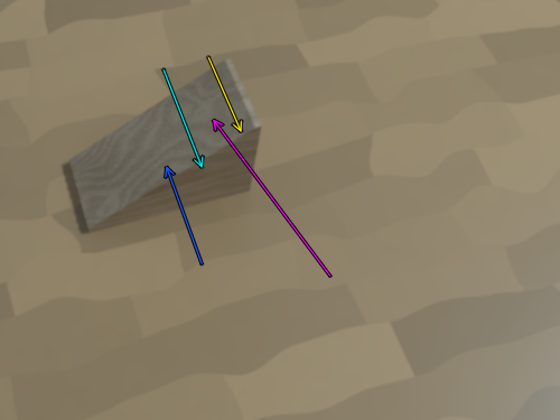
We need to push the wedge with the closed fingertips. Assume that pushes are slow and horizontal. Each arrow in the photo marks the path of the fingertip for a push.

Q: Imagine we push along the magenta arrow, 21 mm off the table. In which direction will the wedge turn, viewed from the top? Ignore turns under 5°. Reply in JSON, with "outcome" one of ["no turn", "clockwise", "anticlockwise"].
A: {"outcome": "anticlockwise"}
